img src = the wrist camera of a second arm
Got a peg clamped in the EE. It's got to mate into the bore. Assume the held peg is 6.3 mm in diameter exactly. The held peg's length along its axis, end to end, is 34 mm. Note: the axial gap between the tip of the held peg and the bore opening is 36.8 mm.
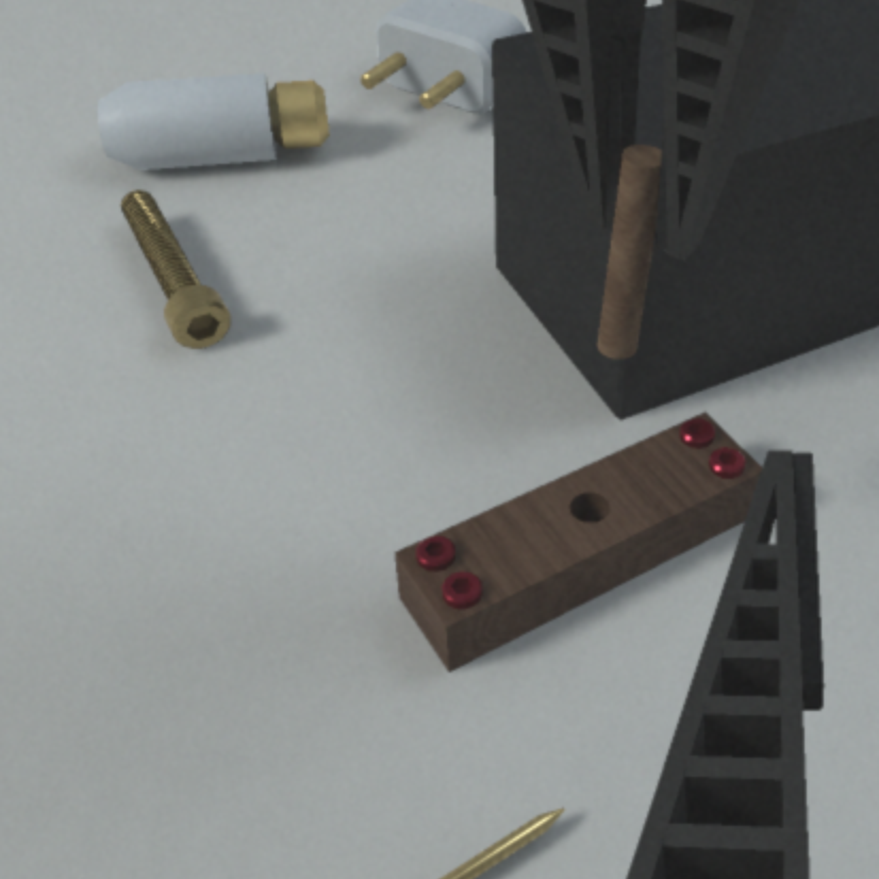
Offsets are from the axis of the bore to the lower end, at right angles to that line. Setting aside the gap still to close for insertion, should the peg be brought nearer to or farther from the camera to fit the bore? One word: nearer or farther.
nearer
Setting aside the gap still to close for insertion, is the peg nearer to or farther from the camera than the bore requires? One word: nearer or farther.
farther
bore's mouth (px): (589, 507)
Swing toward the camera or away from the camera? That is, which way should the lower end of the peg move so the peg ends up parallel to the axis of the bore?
away
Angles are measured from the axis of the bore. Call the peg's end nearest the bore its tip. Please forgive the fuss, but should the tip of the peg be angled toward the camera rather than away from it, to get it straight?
No
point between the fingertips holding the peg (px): (643, 234)
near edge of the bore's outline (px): (588, 522)
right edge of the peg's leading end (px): (636, 348)
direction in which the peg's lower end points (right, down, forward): [-0.12, 0.78, 0.61]
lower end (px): (617, 346)
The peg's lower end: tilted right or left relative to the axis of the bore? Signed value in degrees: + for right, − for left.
-4
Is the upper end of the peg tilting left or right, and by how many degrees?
Right, 4 degrees
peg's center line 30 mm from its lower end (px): (641, 182)
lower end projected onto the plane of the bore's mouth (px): (606, 503)
